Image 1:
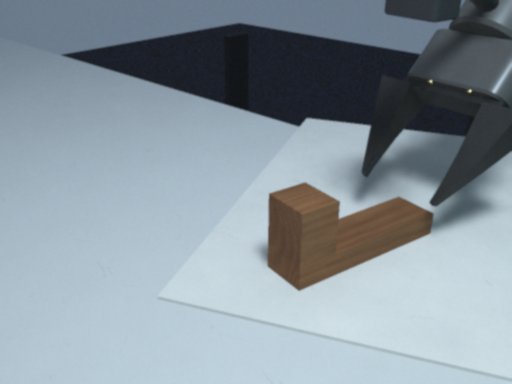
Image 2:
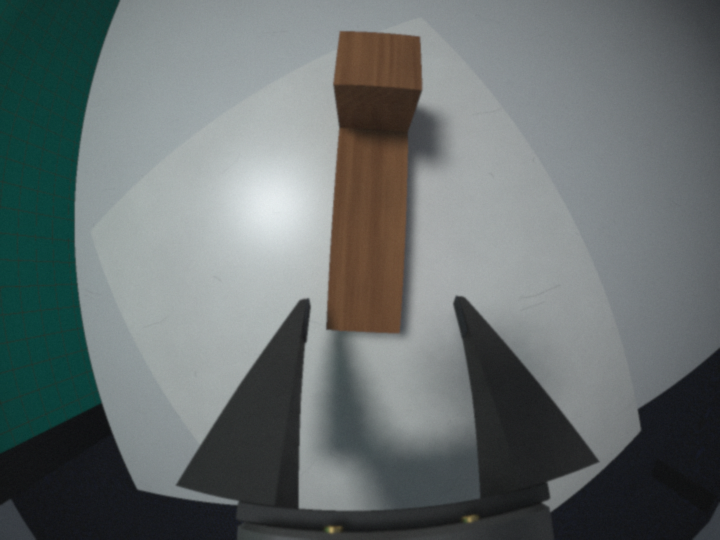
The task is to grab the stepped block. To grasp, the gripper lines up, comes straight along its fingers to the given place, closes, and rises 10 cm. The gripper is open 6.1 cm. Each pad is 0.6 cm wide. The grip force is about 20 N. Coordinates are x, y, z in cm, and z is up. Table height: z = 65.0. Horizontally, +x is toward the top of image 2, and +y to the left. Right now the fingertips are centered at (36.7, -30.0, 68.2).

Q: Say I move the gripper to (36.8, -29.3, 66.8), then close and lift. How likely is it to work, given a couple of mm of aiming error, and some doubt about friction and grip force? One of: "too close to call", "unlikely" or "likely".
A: too close to call

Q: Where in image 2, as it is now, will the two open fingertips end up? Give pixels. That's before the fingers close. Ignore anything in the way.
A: (300, 298) and (431, 296)

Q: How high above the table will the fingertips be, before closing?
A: 1.8 cm

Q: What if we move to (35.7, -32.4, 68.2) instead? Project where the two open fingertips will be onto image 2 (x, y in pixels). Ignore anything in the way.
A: (368, 327) and (502, 321)

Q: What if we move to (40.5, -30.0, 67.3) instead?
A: (314, 217) and (446, 216)

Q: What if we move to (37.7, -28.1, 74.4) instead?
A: (192, 281) and (457, 279)

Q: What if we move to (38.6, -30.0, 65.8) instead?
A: (317, 259) and (439, 258)

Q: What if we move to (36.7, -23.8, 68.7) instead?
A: (177, 299) and (306, 301)

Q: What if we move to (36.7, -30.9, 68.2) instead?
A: (331, 302) and (473, 299)

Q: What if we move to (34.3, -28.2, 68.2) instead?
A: (271, 356) and (412, 356)
